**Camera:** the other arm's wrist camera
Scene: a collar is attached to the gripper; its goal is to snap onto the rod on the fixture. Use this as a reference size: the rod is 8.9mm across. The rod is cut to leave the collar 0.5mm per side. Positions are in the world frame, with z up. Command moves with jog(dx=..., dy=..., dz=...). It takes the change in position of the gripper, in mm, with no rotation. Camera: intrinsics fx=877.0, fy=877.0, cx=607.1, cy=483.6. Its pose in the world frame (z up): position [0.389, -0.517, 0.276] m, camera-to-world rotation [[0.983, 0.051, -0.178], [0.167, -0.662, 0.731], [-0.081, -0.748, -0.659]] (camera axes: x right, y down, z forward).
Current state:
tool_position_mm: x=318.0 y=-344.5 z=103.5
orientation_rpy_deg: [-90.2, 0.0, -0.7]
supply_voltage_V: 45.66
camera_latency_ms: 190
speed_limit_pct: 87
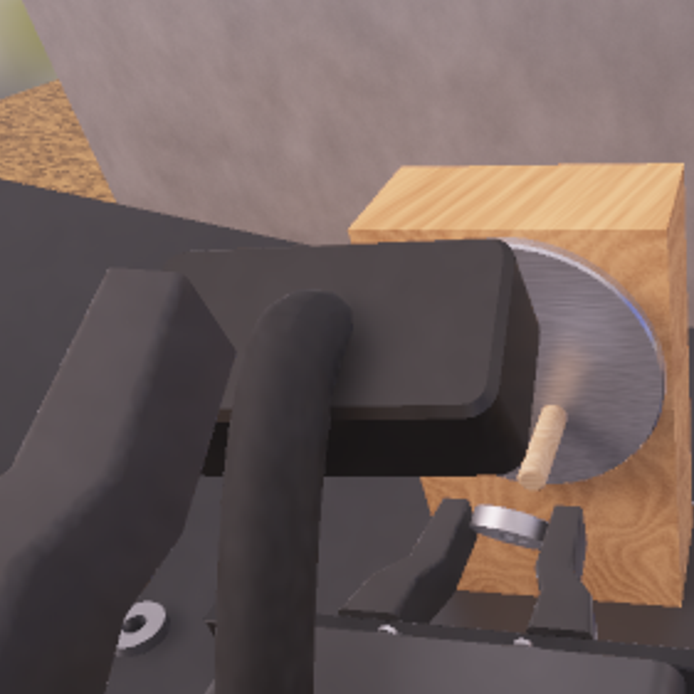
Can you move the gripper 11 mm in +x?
jog(dx=11.0, dy=0.0, dz=0.0)

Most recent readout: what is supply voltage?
45.66 V
